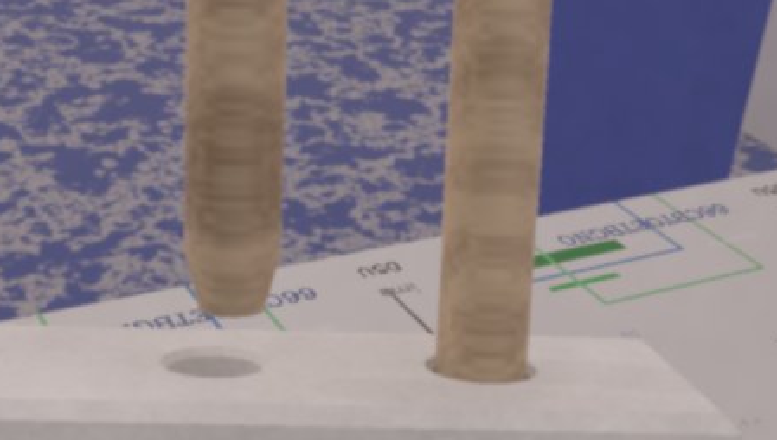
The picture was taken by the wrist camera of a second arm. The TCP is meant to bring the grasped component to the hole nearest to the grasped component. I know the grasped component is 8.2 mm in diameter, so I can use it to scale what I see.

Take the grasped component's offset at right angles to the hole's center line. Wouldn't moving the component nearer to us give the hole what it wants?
No
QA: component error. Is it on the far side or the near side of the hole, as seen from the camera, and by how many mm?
Near side, 5.3 mm
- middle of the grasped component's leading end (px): [231, 308]
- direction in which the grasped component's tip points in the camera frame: [-0.02, 0.97, 0.24]
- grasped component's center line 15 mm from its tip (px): [234, 133]
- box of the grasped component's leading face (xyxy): [198, 298, 264, 317]
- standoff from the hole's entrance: 6.3 mm
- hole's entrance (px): [215, 361]
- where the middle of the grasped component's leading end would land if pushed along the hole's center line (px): [230, 379]
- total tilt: 2°
